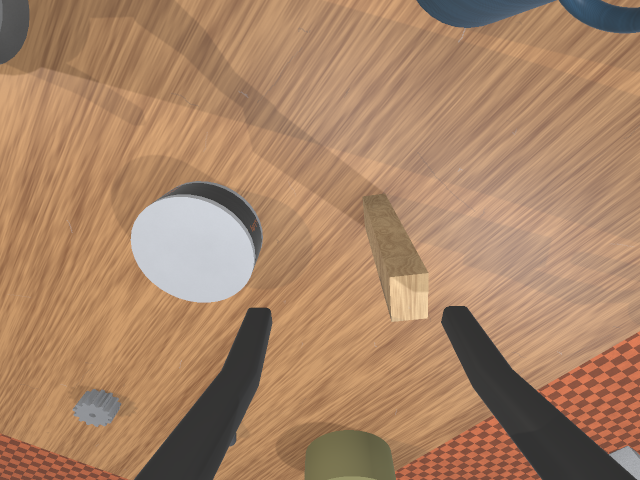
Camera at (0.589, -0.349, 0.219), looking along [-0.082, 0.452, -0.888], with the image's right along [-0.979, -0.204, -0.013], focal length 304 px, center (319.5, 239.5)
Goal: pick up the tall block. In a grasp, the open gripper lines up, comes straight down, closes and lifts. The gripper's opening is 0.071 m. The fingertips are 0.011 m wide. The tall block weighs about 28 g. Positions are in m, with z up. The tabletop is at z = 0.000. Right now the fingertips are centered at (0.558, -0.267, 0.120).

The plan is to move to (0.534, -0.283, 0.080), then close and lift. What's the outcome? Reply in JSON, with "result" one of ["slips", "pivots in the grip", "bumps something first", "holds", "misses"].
{"result": "holds"}

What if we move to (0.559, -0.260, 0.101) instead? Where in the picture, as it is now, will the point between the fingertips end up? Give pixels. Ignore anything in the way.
(347, 301)

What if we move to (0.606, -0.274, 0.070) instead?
(264, 228)

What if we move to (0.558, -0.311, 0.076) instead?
(371, 184)

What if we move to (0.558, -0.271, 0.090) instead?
(352, 269)

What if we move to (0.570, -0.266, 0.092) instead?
(326, 275)

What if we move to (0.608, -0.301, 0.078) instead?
(264, 185)

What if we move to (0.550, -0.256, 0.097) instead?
(361, 304)

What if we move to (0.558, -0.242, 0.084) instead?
(338, 307)
